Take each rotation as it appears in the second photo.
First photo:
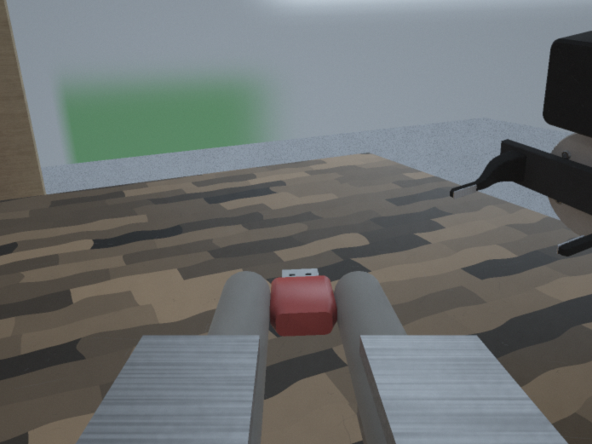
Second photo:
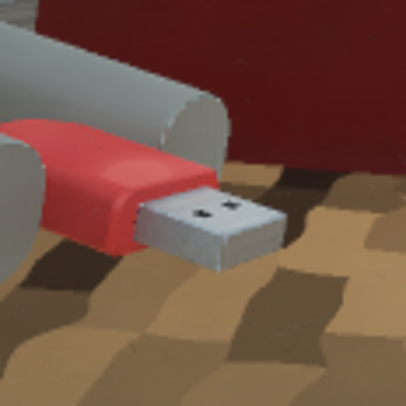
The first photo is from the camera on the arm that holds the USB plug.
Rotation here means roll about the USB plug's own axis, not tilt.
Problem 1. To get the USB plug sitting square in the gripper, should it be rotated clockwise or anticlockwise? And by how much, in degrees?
Anticlockwise, 3 degrees
